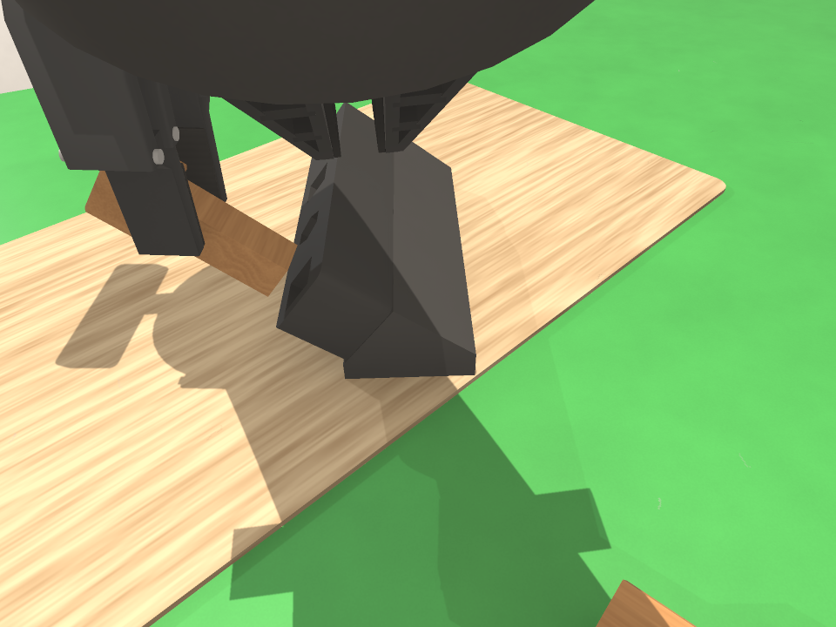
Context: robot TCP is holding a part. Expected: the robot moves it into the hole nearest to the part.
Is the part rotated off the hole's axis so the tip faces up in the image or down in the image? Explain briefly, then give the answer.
Tip at (282, 270)
30 mm back along its center line: (216, 232)
If it were straight, that would be at (215, 236)
The difference has a component of 3.8 px up in the image
At about 2.52 px/mm, that's 3.8 / 2.52 = 1.5 mm
Its tail end leans asin(1.5 / 30) = 3° that way, so its tip points down in the image
=> down
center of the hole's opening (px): (298, 283)
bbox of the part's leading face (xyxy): [268, 245, 297, 296]
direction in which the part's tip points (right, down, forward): [0.81, 0.48, 0.34]
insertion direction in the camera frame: [0.80, 0.43, 0.41]

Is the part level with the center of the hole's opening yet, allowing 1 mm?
no
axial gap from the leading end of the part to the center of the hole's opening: 7.5 mm
